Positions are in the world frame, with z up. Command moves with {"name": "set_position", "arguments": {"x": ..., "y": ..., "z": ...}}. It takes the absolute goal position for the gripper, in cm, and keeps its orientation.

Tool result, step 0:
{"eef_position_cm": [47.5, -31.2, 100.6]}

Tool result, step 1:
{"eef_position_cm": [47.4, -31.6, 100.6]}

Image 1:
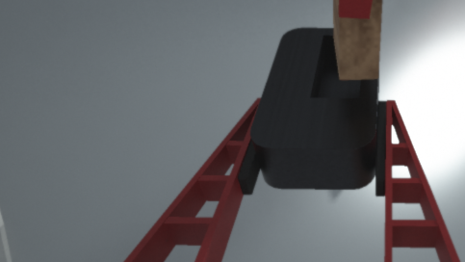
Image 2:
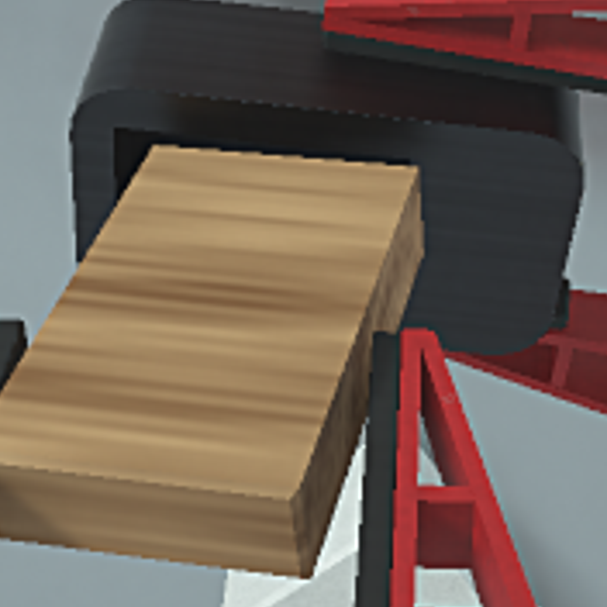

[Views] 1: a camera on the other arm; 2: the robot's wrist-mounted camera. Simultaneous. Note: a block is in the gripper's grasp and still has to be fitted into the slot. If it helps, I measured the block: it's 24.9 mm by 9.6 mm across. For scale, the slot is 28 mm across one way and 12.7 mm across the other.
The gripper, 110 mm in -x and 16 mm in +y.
{"name": "set_position", "arguments": {"x": 36.4, "y": -30.0, "z": 100.6}}

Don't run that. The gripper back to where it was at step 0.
{"name": "set_position", "arguments": {"x": 47.5, "y": -31.2, "z": 100.6}}
